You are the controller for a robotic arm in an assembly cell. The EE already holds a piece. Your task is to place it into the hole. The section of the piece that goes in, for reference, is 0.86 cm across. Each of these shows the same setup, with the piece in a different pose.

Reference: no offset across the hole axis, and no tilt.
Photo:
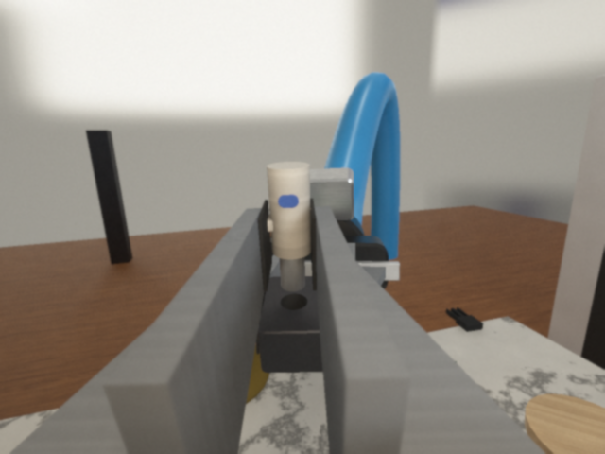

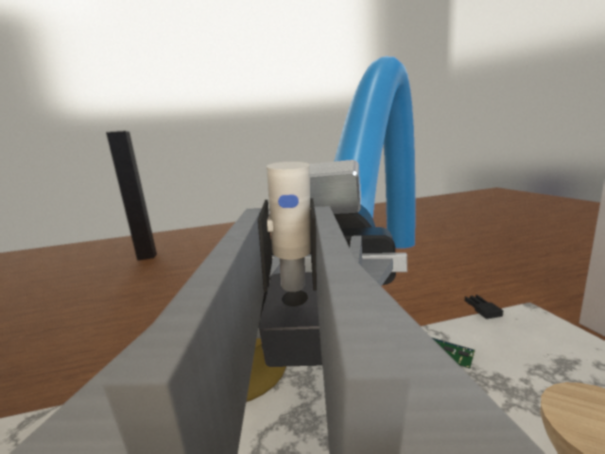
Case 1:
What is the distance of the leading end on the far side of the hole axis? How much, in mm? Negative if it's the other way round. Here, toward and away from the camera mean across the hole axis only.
-2.8

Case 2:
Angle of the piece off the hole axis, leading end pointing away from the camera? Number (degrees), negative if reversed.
-1
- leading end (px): x=293, y=285
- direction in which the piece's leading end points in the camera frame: [0.03, 0.93, 0.37]

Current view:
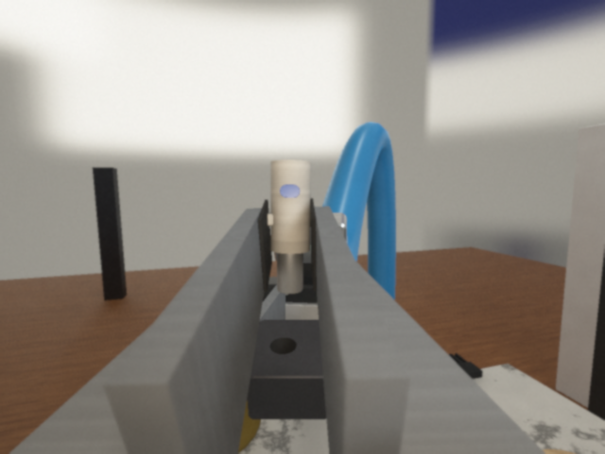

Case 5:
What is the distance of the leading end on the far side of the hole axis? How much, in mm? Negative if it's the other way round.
-4.3

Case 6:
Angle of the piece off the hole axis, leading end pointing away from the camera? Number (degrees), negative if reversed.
-8
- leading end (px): x=289, y=289
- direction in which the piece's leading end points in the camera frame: [-0.01, 0.99, 0.11]

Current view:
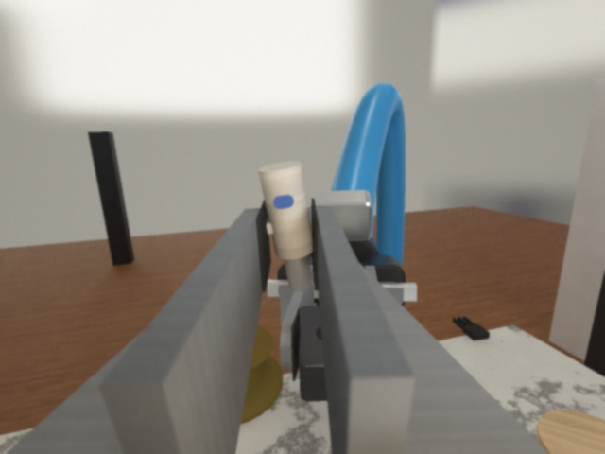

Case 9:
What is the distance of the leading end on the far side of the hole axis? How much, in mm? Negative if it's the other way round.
-2.8

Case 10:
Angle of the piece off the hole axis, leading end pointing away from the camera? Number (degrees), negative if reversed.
0
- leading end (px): x=301, y=284
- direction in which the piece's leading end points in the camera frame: [0.15, 0.92, 0.37]

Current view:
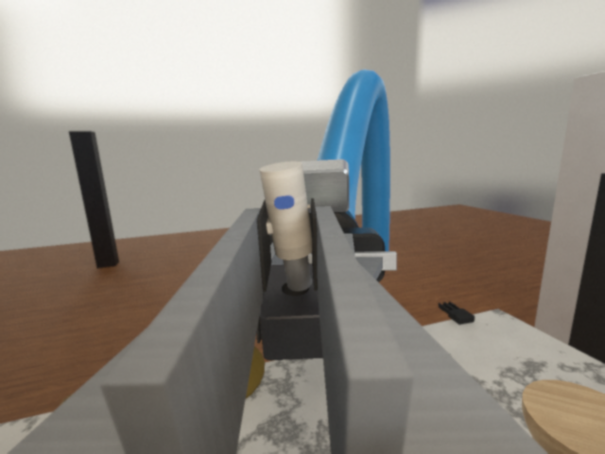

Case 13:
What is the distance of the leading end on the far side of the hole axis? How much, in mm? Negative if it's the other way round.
0.7

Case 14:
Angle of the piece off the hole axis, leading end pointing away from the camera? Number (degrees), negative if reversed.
1
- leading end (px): x=299, y=284
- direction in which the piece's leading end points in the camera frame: [0.13, 0.91, 0.38]
